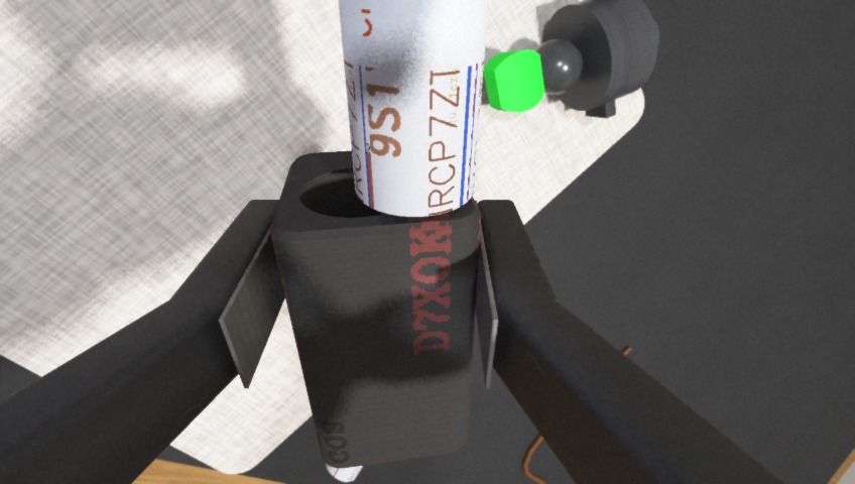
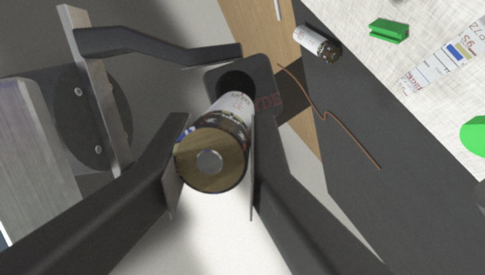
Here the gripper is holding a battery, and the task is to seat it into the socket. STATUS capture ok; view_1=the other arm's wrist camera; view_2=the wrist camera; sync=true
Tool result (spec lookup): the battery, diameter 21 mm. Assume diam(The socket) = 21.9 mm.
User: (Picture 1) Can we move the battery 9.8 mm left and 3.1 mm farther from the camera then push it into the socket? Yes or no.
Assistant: No. Swing the battery's back end 3° farther from the camera, pivoting on its tip. Then make that move, and guide it straight in.
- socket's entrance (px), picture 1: (360, 189)
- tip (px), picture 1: (414, 188)
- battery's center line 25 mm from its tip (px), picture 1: (414, 35)
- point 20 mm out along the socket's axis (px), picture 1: (349, 74)
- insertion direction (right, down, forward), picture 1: [0.01, 0.85, 0.52]
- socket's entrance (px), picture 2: (235, 91)
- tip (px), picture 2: (235, 110)
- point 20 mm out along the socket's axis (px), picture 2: (232, 95)
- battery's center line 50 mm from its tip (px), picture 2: (221, 138)
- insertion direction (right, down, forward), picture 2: [0.03, -0.27, 0.96]
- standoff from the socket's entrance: 1.1 mm
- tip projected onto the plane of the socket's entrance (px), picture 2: (235, 110)
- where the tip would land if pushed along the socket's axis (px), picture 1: (414, 193)
